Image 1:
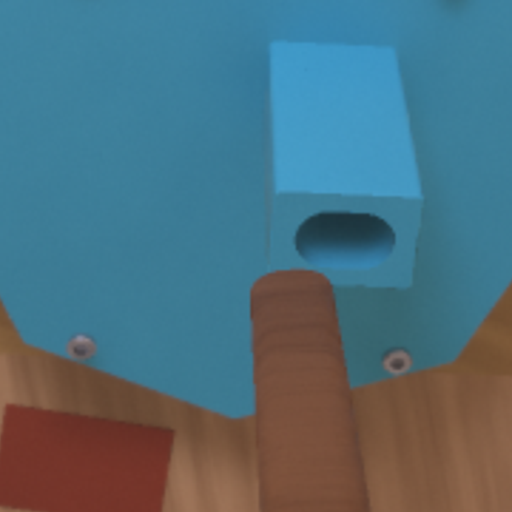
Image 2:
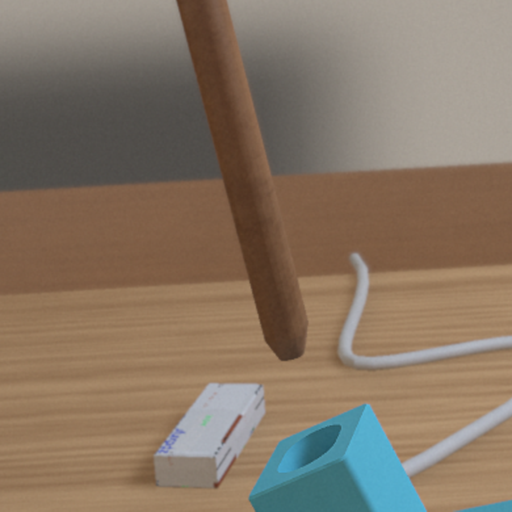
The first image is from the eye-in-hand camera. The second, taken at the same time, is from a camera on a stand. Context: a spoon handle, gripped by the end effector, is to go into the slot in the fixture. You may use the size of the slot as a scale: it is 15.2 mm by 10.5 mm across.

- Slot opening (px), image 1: [344, 240]
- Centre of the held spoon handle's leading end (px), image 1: [290, 283]
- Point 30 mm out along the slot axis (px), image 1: [358, 374]
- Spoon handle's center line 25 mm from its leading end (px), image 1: [299, 362]
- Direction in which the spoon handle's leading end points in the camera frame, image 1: [0.00, -0.28, 0.96]
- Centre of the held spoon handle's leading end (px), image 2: [292, 353]
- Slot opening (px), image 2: [309, 448]
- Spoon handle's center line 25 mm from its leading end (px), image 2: [255, 208]
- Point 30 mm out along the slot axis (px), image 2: [220, 284]
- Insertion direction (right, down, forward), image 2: [0.46, 0.88, 0.12]
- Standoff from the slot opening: 13.2 mm
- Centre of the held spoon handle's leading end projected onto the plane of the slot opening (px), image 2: [330, 422]
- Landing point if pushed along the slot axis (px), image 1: [287, 228]
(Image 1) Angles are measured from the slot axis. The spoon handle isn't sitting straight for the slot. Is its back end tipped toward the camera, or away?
Toward
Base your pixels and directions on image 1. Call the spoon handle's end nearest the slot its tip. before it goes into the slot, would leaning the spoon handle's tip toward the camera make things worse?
no
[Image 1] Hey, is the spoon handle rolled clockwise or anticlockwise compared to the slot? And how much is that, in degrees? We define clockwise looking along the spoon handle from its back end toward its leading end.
7 deg anticlockwise
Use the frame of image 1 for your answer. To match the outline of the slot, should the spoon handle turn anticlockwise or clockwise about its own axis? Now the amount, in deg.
7 deg clockwise
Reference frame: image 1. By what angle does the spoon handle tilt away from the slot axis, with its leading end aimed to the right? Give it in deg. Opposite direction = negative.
-2
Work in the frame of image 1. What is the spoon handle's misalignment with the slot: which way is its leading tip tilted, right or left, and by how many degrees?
Left, 2 degrees
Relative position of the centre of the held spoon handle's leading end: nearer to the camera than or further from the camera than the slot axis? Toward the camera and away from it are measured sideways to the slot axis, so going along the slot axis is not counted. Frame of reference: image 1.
Nearer
